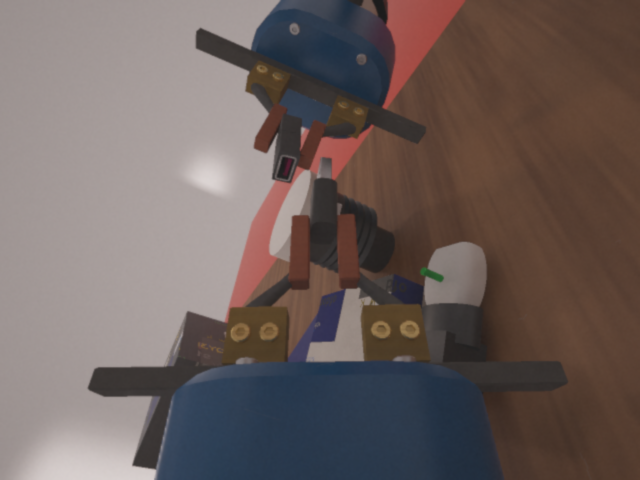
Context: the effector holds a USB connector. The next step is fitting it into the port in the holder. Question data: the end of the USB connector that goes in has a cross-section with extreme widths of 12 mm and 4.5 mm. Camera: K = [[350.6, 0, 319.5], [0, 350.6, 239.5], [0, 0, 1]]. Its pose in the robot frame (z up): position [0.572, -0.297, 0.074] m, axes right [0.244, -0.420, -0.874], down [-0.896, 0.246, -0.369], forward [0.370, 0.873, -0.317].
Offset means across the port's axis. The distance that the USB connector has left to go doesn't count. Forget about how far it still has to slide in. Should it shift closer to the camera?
No
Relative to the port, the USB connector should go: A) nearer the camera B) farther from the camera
B
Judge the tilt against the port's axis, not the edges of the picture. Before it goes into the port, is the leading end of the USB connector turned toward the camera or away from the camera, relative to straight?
toward
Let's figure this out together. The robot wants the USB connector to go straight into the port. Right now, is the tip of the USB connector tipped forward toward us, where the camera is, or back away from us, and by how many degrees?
Forward toward us, 2 degrees.
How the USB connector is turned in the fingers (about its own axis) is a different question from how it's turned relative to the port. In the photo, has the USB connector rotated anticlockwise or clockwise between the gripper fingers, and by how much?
It has rotated 8° clockwise between the fingers.
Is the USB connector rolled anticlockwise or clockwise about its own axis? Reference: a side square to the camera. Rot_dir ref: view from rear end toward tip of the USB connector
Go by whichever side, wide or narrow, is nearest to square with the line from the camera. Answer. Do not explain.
Clockwise
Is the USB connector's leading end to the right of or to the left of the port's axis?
Right
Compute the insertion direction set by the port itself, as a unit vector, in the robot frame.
[0.95, 0.29, 0.12]
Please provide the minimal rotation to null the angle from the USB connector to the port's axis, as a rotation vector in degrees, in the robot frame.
[0, 0, 2]
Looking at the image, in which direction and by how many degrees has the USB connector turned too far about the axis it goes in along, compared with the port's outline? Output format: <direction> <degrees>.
counterclockwise 10
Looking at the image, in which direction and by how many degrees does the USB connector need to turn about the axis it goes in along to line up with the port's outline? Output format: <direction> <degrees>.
clockwise 10
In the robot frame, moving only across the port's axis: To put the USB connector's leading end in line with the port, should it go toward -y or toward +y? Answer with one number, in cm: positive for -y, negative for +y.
-0.80
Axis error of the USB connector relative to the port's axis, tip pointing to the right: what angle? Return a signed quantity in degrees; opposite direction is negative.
1
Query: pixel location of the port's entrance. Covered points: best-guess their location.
[285, 168]
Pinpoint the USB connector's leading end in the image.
[324, 167]
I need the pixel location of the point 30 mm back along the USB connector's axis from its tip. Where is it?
[322, 228]
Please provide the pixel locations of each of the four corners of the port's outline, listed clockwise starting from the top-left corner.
[282, 155], [295, 158], [288, 180], [276, 177]
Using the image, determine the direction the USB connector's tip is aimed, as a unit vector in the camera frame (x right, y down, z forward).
[0.02, -0.84, 0.54]
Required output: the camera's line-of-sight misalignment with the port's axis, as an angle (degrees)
44°
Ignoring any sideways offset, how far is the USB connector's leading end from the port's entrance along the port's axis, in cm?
0.10 cm
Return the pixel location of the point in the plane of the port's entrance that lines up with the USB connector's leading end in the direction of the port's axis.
[324, 166]
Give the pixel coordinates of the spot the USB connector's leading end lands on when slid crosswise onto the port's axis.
[285, 170]
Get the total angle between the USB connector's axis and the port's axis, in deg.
2°
